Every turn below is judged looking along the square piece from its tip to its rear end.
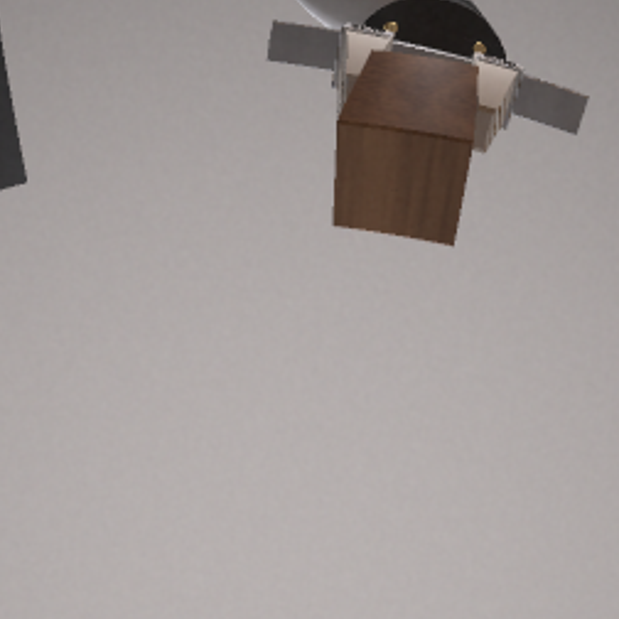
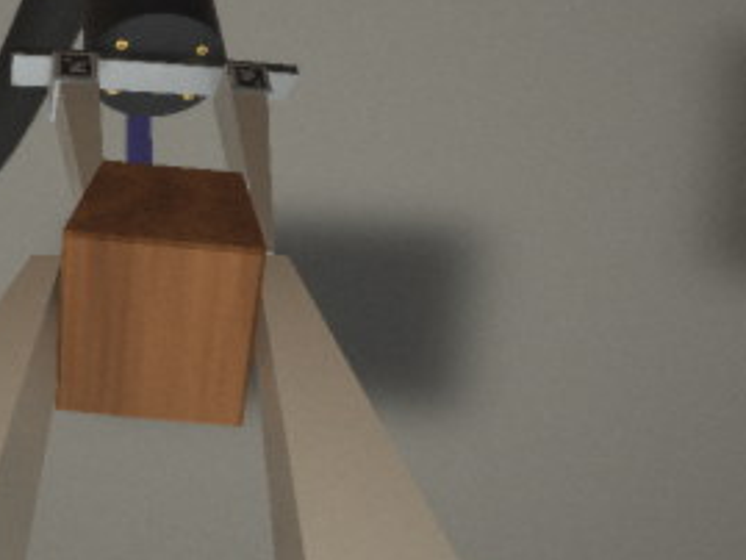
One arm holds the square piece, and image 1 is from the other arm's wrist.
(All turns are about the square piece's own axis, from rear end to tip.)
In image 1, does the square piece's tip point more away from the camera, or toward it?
toward

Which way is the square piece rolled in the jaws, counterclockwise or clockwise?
counterclockwise

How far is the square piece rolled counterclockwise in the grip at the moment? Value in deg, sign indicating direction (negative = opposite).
5.5
